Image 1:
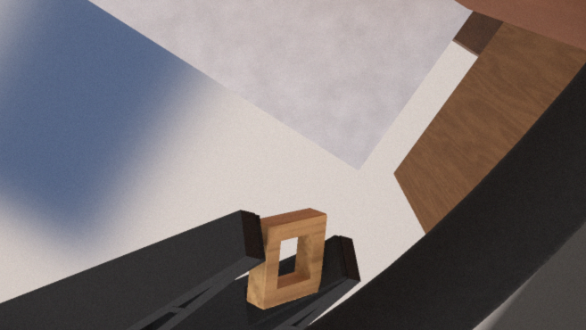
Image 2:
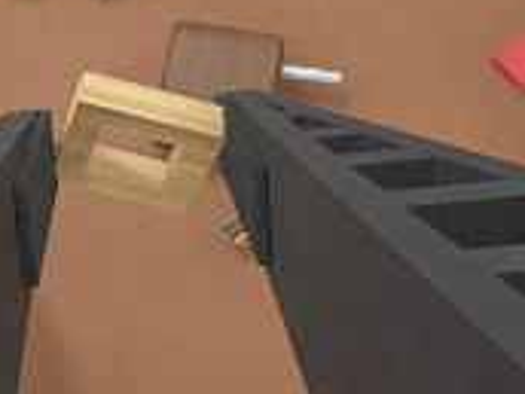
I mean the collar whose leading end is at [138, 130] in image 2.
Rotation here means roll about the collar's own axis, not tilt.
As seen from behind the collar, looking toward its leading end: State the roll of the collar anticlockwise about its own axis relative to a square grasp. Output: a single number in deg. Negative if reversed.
-18

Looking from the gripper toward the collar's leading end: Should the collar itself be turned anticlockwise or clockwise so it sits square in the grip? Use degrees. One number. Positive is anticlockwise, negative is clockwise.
+18

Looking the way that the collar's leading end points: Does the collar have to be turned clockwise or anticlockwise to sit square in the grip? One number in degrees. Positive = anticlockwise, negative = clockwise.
+18
